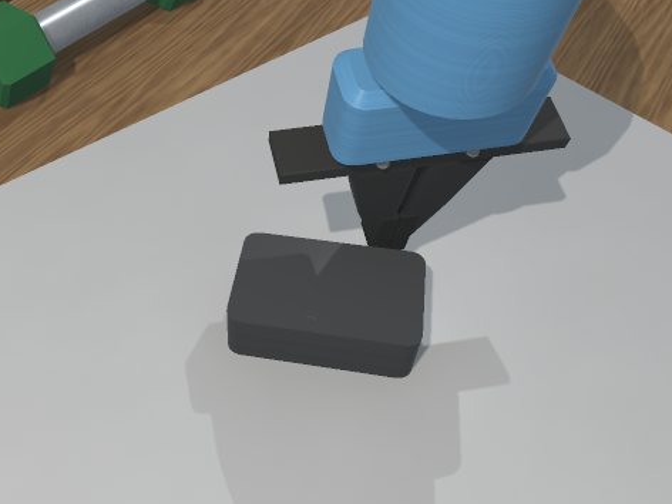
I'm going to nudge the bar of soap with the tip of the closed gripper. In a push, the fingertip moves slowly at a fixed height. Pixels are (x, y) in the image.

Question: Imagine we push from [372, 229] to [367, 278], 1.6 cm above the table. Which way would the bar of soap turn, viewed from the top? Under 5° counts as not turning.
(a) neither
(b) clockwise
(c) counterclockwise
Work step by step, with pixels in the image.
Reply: In the image, it goes mostly down.
The center of mass is at [325, 302]. Projected to the push's height, it's at [326, 295].
The push's line passes right of the center of mass.
Pushing down, right of the center of mass, turns it clockwise.
Answer: b
